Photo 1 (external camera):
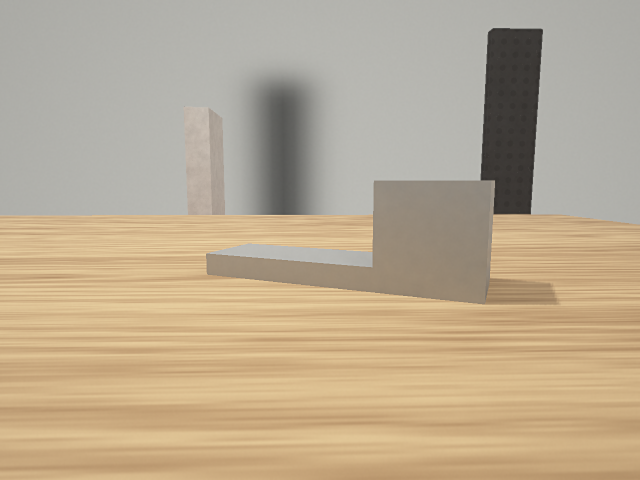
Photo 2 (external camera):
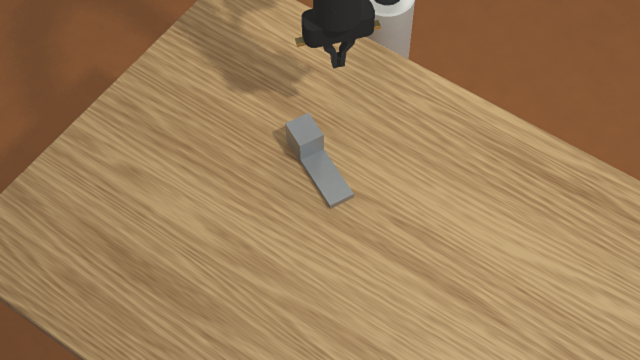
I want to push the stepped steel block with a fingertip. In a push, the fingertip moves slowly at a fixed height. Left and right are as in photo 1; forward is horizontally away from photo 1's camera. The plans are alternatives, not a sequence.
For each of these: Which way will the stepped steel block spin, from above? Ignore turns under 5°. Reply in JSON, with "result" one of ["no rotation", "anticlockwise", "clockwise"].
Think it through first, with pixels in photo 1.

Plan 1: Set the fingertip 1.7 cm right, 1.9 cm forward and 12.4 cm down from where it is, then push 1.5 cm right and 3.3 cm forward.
Center of mass: (389, 244)
Path: (475, 266) to (481, 250)
Looking along the push, its line passes 3.9 cm right of the center of mass.
Pushing on the right turns it counterclockwise.
Answer: {"result": "anticlockwise"}

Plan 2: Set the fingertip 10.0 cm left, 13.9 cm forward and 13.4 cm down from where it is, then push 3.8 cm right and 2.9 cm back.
Center of mass: (389, 244)
Path: (215, 245) to (271, 253)
Looking along the push, its line passes 0.1 cm right of the center of mass.
That leaves almost no lever to turn it.
Answer: {"result": "no rotation"}
